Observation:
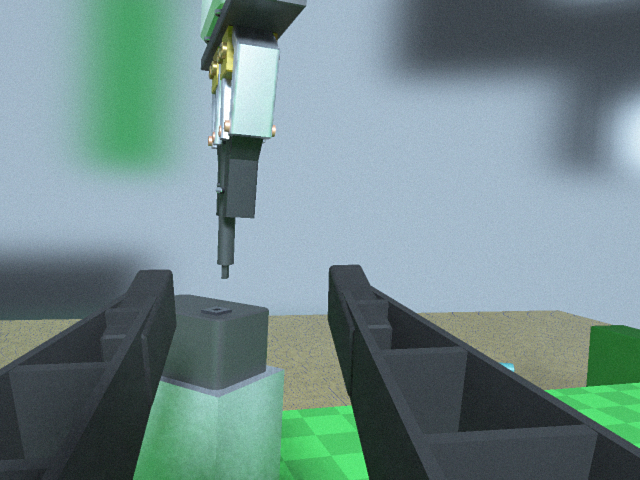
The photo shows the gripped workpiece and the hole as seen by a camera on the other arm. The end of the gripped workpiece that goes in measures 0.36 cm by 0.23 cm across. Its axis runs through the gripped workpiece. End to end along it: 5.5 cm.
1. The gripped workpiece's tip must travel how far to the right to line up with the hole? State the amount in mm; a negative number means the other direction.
-2.9

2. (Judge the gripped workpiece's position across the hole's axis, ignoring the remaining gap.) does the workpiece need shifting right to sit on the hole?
no

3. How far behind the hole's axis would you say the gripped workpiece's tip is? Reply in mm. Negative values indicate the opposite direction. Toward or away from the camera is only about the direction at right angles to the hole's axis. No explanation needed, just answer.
-2.5

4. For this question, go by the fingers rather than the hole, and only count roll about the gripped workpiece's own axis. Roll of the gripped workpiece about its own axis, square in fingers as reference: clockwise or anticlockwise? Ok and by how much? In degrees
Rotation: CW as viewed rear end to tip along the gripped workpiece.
Unclear from this view: probably between 66° clockwise and 13° clockwise. A closer look or another angle would help.

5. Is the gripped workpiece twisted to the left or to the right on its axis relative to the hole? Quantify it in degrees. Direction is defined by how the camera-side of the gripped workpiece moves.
Unclear from this view: somewhere between 18° right and 72° right. I'd look again from closer, or from another side.

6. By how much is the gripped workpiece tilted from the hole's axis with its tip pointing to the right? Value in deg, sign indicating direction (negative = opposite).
0
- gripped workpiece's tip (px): [225, 278]
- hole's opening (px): [216, 309]
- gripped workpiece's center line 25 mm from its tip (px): [227, 219]
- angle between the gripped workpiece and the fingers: 1°
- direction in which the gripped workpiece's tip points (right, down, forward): [-0.04, 1.00, 0.06]
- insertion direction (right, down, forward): [-0.05, 1.00, 0.05]

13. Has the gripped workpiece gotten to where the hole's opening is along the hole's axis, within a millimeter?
no
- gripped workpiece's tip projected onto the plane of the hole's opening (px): [223, 310]
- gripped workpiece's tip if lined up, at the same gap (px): [218, 277]
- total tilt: 1°
